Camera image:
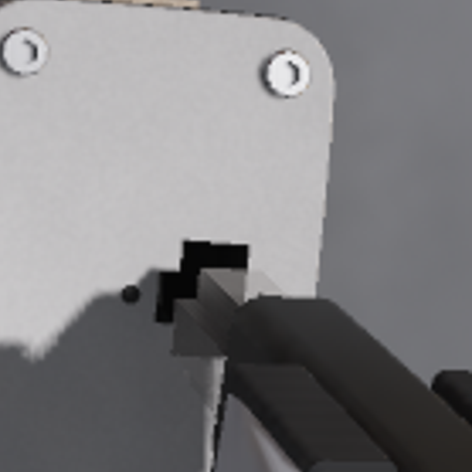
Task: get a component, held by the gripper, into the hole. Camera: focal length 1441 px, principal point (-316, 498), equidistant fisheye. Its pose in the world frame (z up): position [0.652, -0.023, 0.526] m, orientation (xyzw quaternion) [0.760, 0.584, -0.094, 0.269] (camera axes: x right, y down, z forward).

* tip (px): (222, 323)
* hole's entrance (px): (210, 300)
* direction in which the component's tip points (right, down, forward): [0.00, -0.46, 0.89]
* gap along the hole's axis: 6.6 mm
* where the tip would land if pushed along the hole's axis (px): (209, 309)
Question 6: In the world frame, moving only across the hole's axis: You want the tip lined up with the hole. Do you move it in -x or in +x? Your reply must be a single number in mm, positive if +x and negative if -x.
-0.9
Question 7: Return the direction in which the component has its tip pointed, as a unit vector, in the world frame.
[-0.28, -0.38, -0.88]
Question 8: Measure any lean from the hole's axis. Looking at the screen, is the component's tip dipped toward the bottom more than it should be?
No
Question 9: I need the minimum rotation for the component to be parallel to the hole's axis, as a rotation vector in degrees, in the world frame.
[6, -10, 2]
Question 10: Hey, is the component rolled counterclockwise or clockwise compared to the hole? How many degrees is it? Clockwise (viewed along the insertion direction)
0.0°
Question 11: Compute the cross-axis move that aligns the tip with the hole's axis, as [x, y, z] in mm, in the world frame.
[-0.9, 0.4, 0.0]
